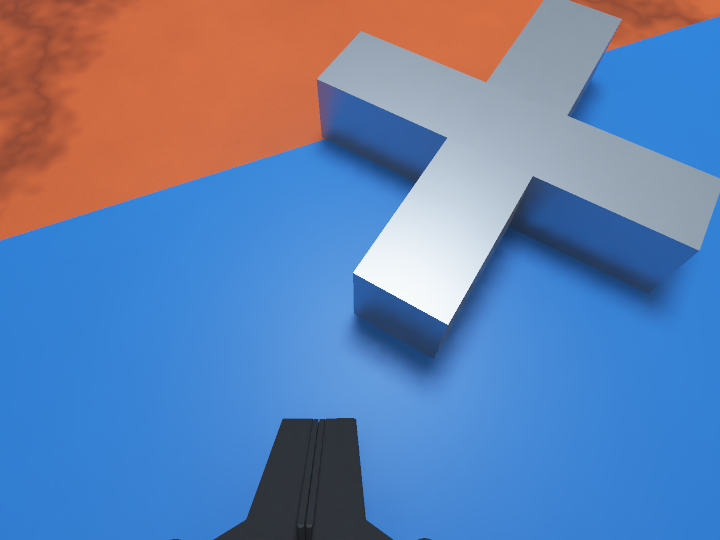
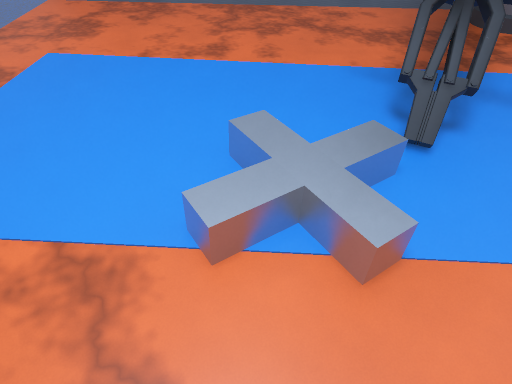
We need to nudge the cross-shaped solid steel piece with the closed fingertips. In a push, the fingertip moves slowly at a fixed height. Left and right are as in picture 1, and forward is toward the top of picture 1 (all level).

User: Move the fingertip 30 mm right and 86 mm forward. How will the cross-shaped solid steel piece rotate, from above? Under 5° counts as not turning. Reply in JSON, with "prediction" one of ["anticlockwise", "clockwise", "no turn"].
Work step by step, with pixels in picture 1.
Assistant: The push goes from (319, 437) to (417, 174).
In picture 1, it goes mostly up.
The center of mass is at (497, 155). Projected to the push's height, it's at (491, 172).
The push's line passes left of the center of mass.
Pushing up, left of the center of mass, turns it clockwise.
Answer: {"prediction": "clockwise"}
